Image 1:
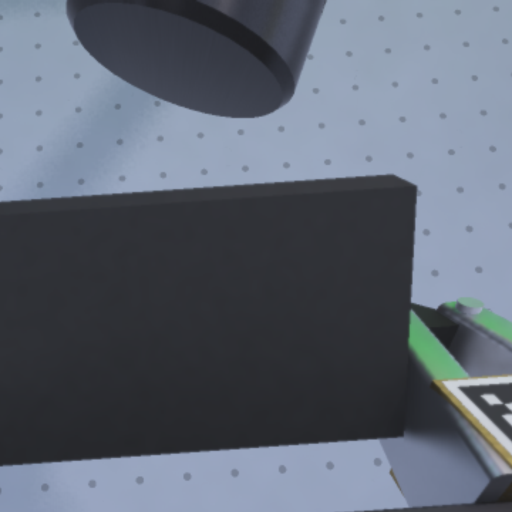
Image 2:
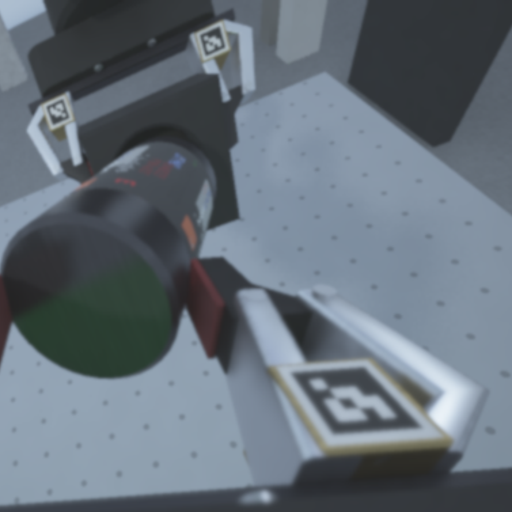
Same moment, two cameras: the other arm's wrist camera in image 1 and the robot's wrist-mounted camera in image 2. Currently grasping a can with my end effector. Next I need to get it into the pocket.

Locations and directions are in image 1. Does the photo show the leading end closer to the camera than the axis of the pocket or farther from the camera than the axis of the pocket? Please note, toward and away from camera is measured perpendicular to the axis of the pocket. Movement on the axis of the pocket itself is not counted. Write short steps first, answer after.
Image 1: leading end at (180, 73), pocket at (177, 220)
Image 2: leading end at (163, 192), pocket at (158, 181)
Let g be the gap along the axis, d the offset away from image 1's camera, and s the offset to the right in image 1
s ≈ 2.7 mm
In image 1 it looks 32.9 mm out along the axis: 0.99 g - 0.12 d = 32.9
In image 2 it looks 6.2 mm out along the axis: 0.3 g + 0.88 d - 0.36 s = 6.2
Solving: g = 32.9 mm, d = -3.1 mm
Final answer: Closer

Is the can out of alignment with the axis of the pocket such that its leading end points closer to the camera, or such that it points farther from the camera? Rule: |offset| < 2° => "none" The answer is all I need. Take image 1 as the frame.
Farther

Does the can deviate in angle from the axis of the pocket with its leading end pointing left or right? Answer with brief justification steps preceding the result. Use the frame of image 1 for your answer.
Leading end at (180, 73)
10 mm back along its center line: (192, 24)
If it were straight, that would be at (177, 25)
The difference has a component of 15.6 px right
At about 4.36 px/mm, that's 15.6 / 4.36 = 3.6 mm
Its rear end leans asin(3.6 / 10) = 21° that way, so its leading end points left
Final answer: Left
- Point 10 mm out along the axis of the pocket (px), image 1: (175, 179)
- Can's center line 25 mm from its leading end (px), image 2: (153, 207)
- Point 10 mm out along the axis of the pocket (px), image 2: (161, 185)
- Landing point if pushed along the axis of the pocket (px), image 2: (153, 177)
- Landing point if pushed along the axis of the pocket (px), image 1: (188, 217)

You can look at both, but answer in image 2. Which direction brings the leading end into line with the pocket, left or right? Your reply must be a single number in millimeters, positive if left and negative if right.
-3.5

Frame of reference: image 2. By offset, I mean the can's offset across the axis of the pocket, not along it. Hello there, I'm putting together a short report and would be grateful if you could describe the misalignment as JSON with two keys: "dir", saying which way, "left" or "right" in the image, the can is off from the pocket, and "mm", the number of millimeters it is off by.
{"dir": "left", "mm": 3.5}
